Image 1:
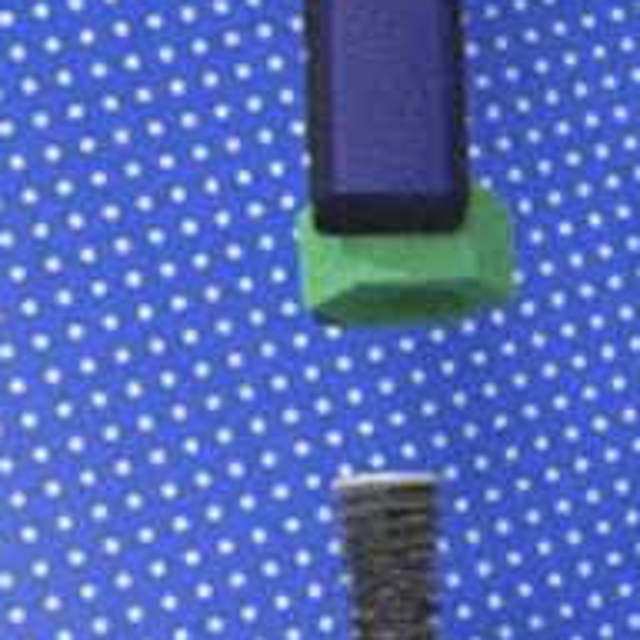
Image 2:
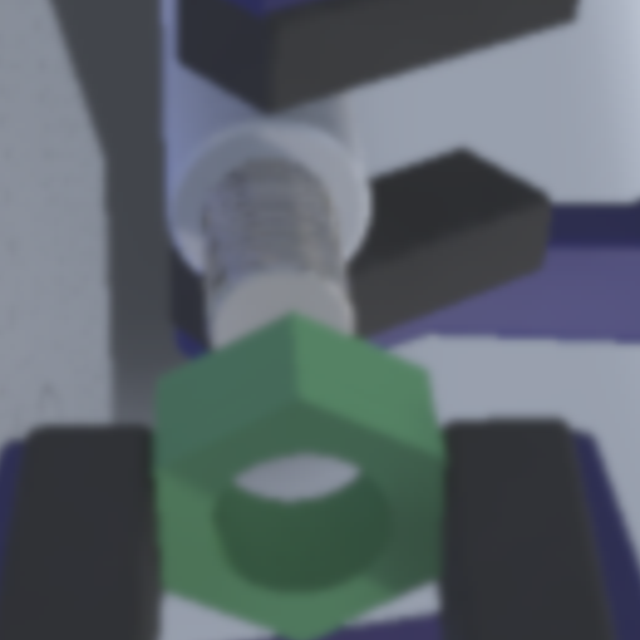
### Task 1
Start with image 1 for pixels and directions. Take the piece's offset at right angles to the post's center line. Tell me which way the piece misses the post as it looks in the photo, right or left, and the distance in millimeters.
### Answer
Right, 3.3 millimeters
